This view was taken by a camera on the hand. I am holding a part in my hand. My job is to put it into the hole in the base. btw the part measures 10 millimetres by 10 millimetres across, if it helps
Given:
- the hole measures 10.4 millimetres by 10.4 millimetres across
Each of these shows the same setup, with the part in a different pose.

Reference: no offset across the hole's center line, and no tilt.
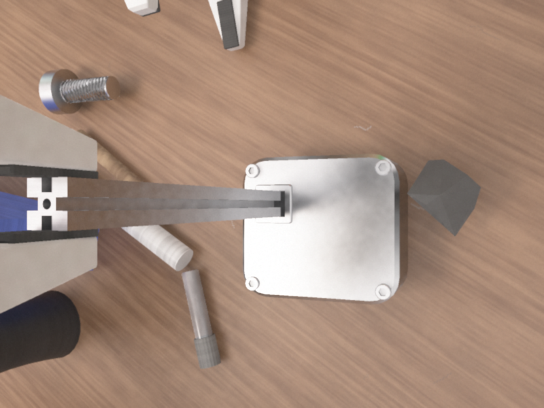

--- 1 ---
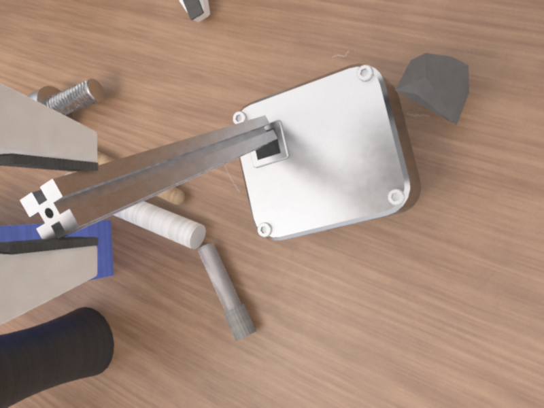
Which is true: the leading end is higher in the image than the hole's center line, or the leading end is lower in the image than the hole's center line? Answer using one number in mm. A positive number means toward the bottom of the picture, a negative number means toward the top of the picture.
-3.8

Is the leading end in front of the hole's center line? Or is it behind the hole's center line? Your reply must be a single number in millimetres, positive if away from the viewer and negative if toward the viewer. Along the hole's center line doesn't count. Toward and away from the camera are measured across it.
1.9

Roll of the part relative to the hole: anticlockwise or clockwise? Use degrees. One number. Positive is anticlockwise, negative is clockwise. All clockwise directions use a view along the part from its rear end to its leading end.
10
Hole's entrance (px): (266, 143)
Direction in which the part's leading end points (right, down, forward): [0.35, -0.27, 0.90]

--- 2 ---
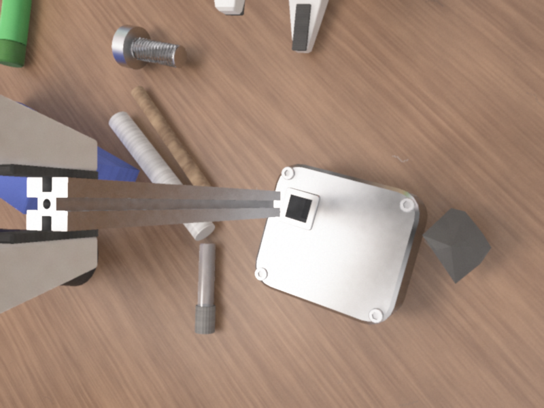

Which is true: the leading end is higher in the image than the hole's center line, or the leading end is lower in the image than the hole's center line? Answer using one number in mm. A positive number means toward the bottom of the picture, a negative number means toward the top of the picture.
-0.6

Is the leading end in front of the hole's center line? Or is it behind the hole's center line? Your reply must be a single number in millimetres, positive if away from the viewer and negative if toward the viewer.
3.9

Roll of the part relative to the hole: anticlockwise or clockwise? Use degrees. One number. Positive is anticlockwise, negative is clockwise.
14
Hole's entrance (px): (298, 208)
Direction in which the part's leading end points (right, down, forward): [0.38, 0.00, 0.93]

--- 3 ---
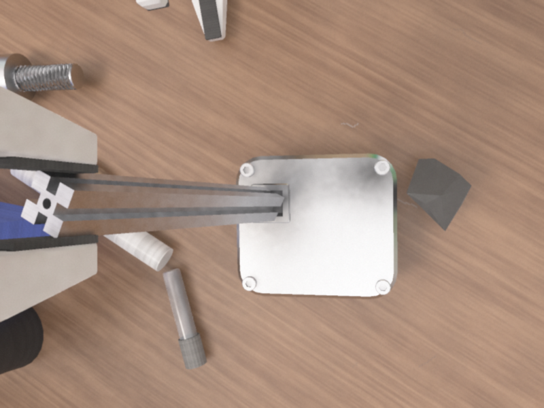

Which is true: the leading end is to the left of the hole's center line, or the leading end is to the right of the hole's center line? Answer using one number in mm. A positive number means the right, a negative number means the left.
0.0

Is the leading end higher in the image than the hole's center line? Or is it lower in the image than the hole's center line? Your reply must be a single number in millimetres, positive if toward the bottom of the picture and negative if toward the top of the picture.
0.0

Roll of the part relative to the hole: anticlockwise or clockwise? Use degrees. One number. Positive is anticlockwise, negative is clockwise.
-25
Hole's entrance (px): (269, 203)
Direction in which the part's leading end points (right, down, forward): [0.38, 0.00, 0.93]
